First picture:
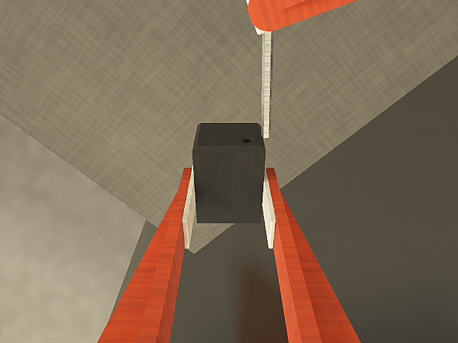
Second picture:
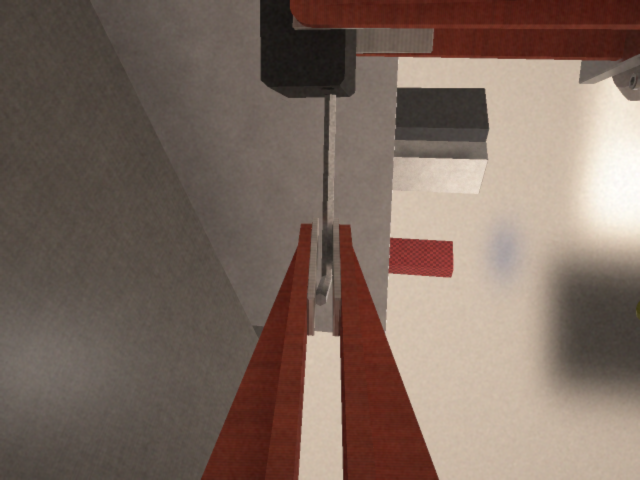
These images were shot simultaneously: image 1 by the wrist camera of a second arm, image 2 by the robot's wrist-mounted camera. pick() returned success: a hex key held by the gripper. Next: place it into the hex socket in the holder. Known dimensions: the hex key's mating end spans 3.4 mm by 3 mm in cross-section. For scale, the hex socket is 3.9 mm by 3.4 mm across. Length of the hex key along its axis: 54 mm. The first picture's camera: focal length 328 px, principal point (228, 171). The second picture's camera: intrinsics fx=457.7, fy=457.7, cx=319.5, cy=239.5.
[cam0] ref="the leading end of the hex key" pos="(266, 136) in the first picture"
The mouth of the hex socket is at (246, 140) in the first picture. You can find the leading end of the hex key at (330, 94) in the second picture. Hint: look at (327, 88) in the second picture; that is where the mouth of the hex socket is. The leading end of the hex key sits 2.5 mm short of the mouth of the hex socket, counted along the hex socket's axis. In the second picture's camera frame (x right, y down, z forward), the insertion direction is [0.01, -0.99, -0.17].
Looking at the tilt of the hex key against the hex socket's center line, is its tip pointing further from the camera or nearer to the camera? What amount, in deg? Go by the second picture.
Nearer, 2.4 degrees
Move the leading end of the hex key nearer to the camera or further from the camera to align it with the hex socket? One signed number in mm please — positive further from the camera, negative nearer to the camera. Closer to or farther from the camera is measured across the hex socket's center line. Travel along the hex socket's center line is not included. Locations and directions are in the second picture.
6.8
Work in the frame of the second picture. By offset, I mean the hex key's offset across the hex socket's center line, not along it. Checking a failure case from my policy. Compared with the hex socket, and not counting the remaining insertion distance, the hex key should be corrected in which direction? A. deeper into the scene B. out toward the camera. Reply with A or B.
A
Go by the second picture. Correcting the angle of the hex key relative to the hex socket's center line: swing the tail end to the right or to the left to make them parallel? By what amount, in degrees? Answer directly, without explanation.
Right, 0.4 degrees
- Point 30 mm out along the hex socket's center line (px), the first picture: (249, 54)
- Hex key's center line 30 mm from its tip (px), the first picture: (267, 47)
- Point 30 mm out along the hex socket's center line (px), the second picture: (325, 194)
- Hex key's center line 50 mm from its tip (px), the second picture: (326, 272)
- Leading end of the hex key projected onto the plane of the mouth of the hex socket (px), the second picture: (330, 84)
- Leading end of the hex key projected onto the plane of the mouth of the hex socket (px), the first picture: (265, 142)
